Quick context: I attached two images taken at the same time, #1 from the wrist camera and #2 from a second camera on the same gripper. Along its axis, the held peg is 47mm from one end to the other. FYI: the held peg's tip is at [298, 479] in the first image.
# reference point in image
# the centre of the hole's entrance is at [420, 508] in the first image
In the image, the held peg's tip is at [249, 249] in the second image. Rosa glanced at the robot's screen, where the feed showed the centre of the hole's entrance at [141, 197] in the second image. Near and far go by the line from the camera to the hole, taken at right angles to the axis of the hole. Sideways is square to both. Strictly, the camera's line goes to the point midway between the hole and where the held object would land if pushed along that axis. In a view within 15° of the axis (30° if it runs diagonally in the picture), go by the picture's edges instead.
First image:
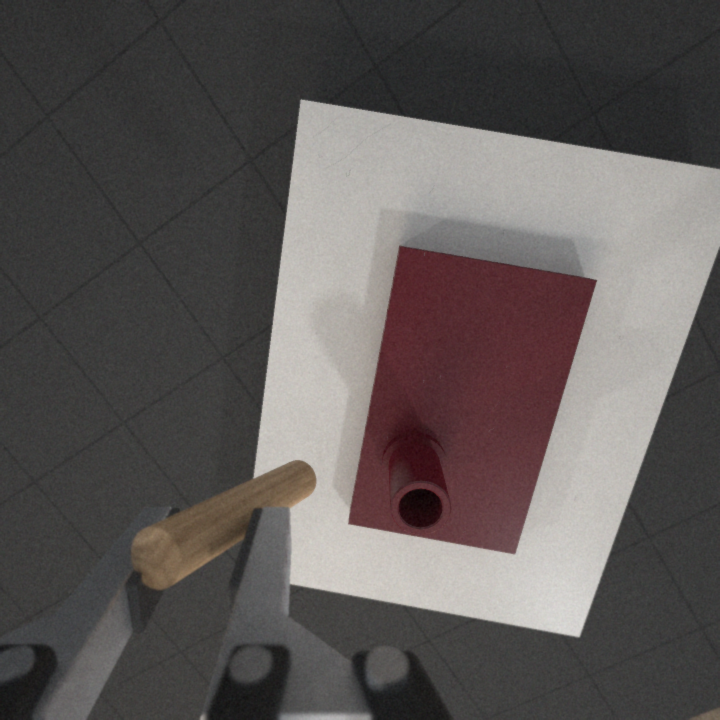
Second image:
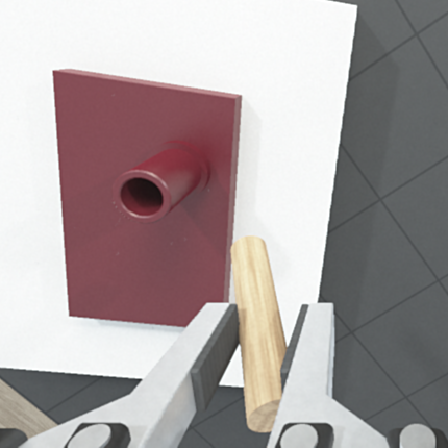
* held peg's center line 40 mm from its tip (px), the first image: [185, 541]
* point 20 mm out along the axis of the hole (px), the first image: [428, 560]
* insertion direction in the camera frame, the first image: [0.06, -0.26, 0.96]
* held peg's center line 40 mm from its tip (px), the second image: [269, 382]
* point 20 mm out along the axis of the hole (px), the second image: [98, 229]
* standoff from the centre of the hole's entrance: 8.4 mm
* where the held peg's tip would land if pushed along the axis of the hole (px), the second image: [256, 235]
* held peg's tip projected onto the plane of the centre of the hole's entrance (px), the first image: [304, 462]
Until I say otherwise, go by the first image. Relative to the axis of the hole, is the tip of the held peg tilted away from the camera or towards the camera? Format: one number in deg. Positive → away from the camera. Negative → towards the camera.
+13
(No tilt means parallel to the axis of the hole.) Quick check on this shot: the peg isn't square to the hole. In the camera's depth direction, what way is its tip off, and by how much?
Away from the camera, 13°
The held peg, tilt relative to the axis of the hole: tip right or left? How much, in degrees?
right, 18°
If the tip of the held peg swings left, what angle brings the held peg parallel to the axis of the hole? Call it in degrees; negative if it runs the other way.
+18
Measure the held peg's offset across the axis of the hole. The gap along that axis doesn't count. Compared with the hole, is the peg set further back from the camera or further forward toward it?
Further forward
